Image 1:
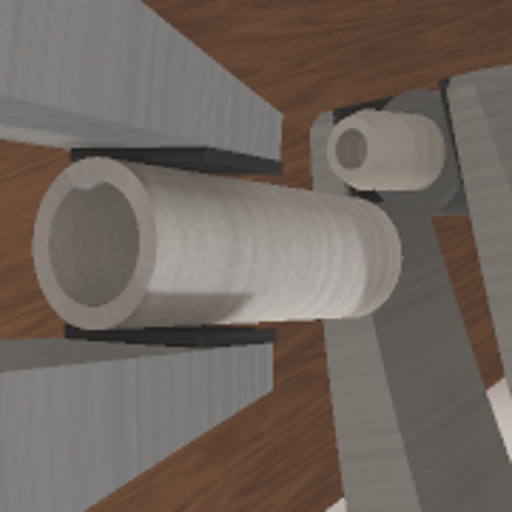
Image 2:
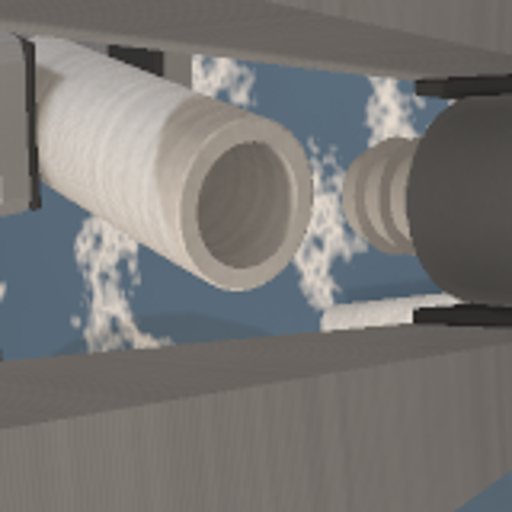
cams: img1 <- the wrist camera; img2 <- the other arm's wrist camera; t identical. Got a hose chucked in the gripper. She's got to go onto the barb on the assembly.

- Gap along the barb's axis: 2 mm
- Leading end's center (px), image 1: (350, 257)
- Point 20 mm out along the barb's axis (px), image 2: (263, 189)
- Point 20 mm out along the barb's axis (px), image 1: (251, 144)
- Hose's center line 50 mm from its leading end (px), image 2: (52, 108)
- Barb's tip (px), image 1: (351, 149)
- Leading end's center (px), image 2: (248, 205)
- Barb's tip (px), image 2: (374, 194)
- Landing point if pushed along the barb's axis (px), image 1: (359, 256)
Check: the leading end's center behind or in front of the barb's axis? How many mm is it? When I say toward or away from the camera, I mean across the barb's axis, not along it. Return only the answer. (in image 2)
In front, 14 mm
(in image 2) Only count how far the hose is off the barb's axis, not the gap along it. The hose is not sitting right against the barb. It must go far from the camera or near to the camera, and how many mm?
Far from the camera, by 14 mm.
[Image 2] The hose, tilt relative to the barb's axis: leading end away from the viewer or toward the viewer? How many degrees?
Toward, 2.0°
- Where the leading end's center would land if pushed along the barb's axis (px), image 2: (259, 206)
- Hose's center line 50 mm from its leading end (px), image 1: (116, 244)
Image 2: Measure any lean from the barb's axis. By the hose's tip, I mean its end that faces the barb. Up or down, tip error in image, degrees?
Down 10.5°
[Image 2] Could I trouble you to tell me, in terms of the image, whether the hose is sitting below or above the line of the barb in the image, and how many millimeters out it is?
Below, 2 mm
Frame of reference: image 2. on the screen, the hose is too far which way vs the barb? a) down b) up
a
